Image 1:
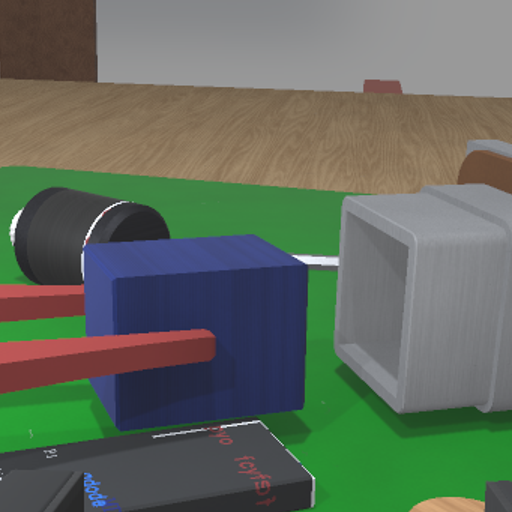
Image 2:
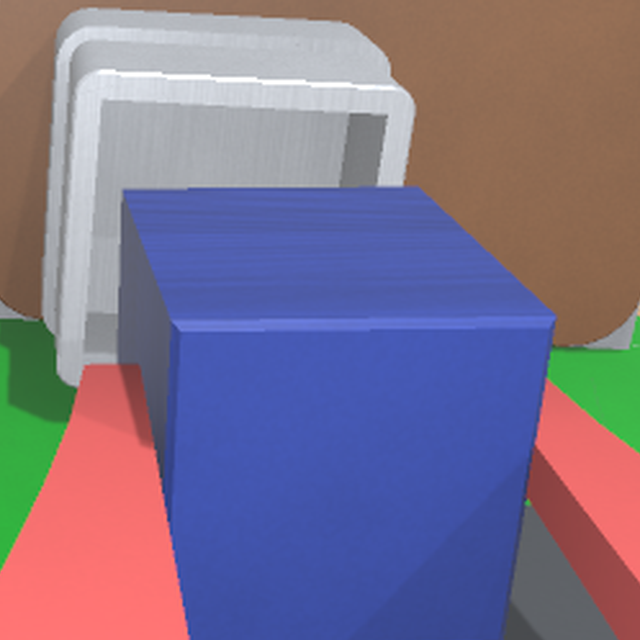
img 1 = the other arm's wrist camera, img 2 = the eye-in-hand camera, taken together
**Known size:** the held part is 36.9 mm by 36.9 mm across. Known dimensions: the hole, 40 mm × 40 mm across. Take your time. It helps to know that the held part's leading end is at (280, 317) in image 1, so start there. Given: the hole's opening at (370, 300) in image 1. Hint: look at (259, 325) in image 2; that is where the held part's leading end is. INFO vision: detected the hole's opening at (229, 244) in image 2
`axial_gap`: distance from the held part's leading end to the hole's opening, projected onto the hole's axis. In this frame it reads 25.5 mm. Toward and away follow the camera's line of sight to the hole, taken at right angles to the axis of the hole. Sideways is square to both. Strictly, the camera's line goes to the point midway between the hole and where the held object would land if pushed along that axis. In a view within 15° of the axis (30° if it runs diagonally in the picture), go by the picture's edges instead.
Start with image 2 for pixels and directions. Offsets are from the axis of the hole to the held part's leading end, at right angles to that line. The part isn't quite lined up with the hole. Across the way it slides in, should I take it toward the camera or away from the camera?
toward
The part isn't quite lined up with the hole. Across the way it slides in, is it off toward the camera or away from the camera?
away
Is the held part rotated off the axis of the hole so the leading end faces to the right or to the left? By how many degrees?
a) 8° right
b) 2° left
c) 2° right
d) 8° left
b
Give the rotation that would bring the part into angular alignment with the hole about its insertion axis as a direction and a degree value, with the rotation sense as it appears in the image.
clockwise 3 deg
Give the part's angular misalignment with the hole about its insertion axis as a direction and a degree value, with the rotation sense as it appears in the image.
anticlockwise 3 deg
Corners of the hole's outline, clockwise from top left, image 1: (346, 210), (408, 246), (396, 398), (338, 344)
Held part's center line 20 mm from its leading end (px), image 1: (206, 324)
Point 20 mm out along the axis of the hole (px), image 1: (299, 305)
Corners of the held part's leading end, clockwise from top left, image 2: (127, 193), (409, 191), (379, 446), (119, 450)
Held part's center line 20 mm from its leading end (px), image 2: (291, 386)
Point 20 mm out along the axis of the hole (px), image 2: (247, 291)
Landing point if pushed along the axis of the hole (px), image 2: (234, 262)
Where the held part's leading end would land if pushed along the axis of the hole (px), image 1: (371, 311)
